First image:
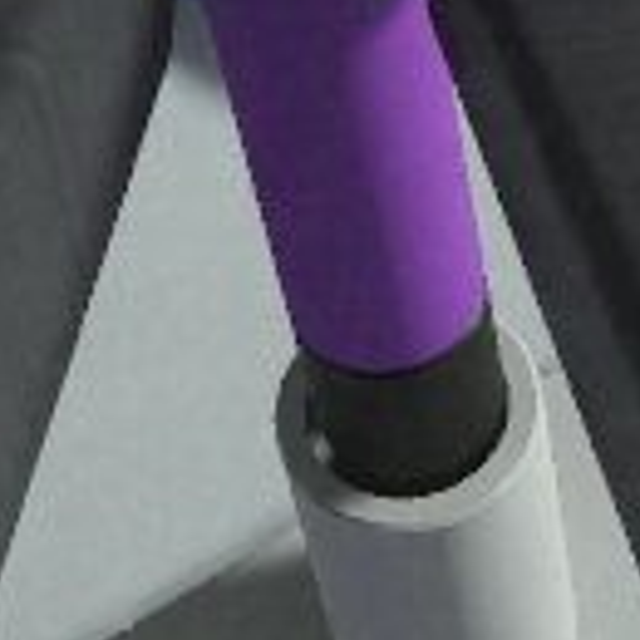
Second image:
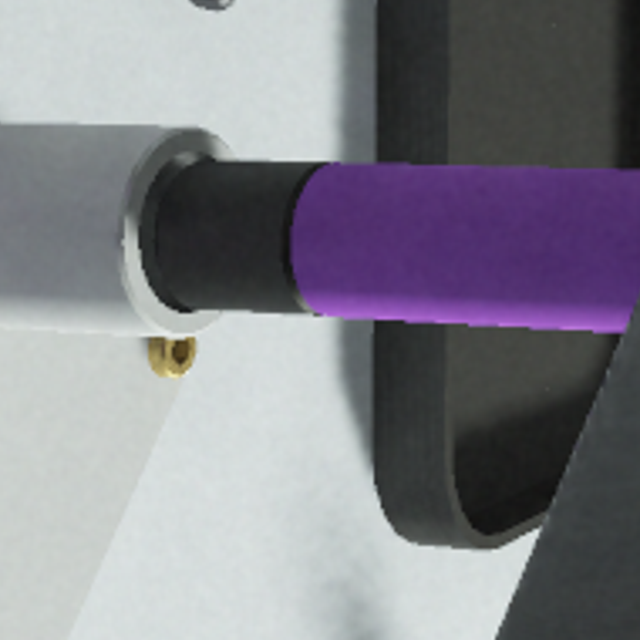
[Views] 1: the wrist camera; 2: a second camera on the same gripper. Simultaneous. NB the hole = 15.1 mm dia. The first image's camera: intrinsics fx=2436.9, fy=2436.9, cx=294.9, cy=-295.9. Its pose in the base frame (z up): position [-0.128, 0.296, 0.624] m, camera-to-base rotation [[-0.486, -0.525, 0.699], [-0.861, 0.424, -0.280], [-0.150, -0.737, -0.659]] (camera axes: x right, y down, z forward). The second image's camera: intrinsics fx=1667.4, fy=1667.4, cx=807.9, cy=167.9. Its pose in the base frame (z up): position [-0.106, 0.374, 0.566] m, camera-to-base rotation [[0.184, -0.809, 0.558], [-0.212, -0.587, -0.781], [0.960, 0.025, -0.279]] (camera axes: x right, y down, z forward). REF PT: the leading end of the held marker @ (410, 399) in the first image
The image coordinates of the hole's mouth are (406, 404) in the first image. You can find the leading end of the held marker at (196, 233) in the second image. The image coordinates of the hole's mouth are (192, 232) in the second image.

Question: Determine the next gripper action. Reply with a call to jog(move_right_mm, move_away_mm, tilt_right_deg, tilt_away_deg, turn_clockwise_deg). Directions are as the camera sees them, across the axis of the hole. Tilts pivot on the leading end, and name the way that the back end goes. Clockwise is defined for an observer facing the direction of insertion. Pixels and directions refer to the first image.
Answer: jog(-0.4, -0.2, 0, 0, 0)
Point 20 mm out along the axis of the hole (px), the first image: (371, 242)
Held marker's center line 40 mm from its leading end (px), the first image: (331, 46)
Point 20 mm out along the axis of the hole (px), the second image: (383, 240)
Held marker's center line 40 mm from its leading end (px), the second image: (592, 249)
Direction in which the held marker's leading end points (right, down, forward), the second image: [-0.96, -0.02, 0.28]
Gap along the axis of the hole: 0.2 mm
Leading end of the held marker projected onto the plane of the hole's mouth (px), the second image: (194, 233)
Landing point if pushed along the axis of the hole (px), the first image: (411, 401)
